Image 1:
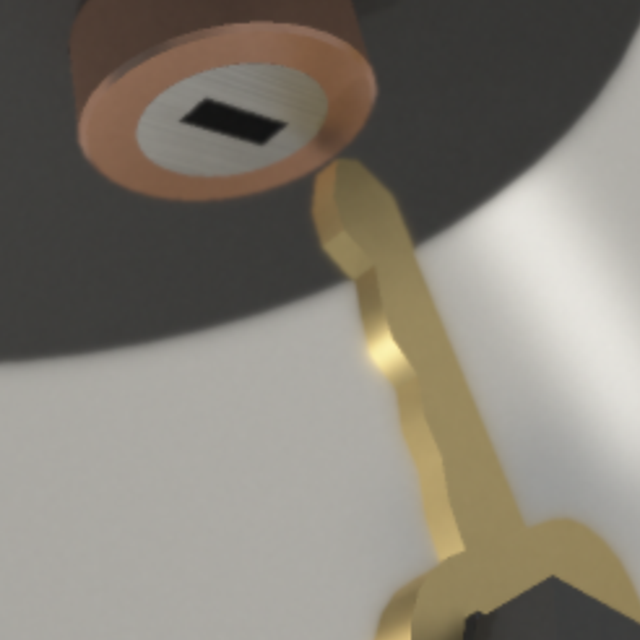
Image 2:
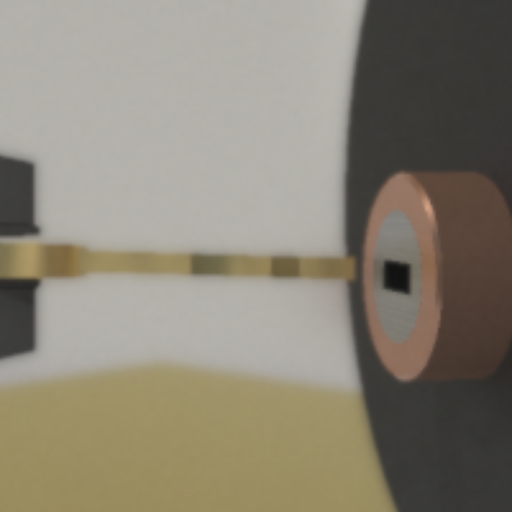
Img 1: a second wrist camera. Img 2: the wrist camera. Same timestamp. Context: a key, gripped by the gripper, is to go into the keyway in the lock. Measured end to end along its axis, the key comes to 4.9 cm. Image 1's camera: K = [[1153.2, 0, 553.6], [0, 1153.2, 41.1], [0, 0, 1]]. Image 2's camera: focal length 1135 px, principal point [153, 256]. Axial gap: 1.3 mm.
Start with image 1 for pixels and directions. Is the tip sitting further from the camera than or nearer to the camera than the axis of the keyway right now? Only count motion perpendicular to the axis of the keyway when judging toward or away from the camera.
Further
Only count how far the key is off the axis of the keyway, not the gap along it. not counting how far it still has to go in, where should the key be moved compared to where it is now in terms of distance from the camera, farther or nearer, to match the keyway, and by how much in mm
nearer, 6.7 mm
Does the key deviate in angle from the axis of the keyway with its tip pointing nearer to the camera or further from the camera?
Nearer
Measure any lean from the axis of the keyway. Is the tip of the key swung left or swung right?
It's swung left.
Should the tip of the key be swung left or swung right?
It should be swung right.
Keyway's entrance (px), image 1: [235, 122]
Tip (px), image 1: [336, 167]
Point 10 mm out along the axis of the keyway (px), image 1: [261, 250]
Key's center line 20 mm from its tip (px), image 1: [439, 431]
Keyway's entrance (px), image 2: [396, 276]
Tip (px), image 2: [353, 268]
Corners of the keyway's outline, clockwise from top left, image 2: [383, 259], [411, 263], [410, 295], [383, 288]
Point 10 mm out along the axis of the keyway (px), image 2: [293, 277]
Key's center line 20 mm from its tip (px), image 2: [155, 263]
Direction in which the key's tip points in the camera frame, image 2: [1.00, 0.03, -0.04]
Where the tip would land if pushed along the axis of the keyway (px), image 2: [365, 268]
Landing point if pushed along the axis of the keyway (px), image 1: [332, 153]
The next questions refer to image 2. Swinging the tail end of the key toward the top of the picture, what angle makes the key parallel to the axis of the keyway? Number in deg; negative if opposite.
-2
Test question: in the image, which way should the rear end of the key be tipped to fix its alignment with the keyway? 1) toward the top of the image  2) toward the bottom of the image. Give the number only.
2
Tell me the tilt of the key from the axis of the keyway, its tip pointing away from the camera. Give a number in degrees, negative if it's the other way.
-11
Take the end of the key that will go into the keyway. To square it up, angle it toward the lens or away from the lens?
Away from the lens
